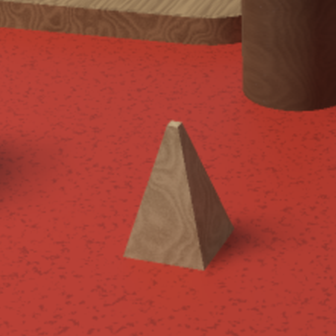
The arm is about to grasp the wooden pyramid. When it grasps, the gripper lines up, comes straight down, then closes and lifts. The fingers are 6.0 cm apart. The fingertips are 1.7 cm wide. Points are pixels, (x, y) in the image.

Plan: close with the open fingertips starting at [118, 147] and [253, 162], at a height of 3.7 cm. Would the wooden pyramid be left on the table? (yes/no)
no
